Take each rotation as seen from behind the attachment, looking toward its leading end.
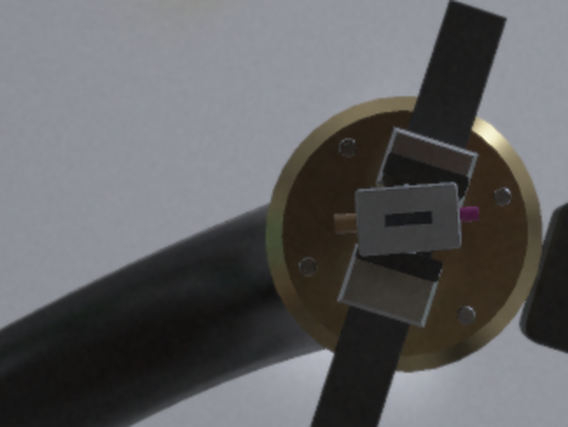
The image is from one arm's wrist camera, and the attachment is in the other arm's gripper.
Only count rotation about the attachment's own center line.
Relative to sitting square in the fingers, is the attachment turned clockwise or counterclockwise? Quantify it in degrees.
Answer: 22° clockwise
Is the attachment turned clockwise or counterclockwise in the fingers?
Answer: Clockwise
